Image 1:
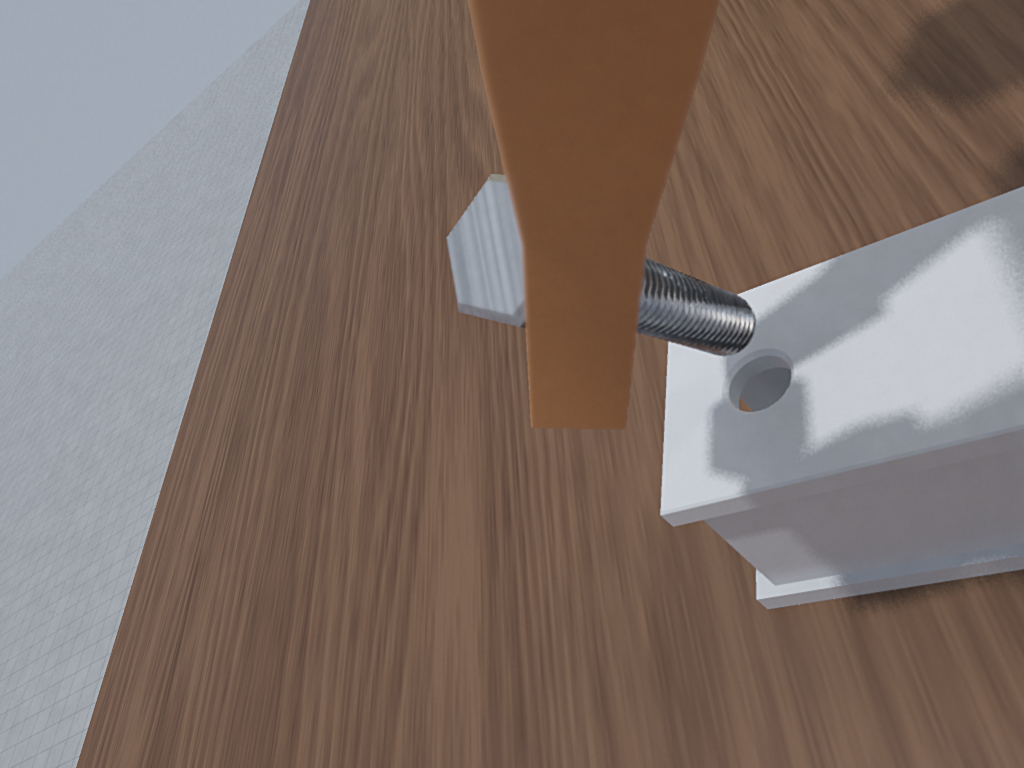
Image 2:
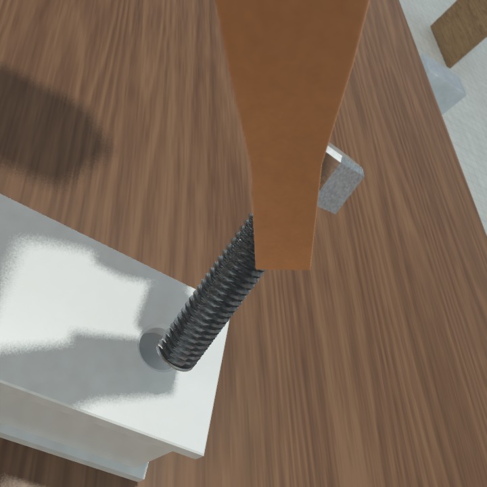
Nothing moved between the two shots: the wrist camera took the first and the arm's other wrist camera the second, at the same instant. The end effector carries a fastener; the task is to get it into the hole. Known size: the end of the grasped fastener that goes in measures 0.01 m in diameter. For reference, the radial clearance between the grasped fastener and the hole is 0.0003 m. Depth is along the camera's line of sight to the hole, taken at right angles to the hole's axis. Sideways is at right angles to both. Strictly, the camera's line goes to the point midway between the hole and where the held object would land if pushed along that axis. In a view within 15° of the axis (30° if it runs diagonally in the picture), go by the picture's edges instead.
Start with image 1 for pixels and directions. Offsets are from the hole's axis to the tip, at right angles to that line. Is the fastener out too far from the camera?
Yes

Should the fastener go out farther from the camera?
No

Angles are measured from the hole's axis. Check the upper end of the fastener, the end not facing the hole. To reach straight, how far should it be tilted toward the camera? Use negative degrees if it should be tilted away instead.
-25°

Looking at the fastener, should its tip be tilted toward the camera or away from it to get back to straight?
toward
